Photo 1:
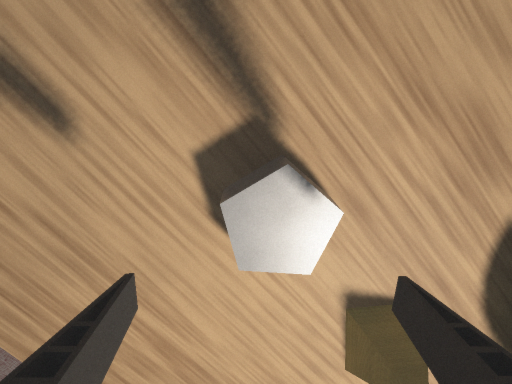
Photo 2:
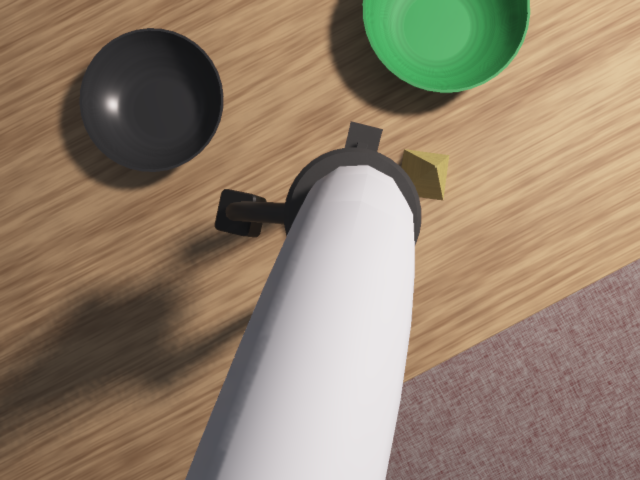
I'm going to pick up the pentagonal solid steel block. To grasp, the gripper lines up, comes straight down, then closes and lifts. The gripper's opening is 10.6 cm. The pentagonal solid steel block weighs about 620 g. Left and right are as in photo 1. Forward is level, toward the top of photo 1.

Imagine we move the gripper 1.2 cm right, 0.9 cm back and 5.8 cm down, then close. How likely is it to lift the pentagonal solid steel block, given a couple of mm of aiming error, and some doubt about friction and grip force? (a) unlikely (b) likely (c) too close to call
b
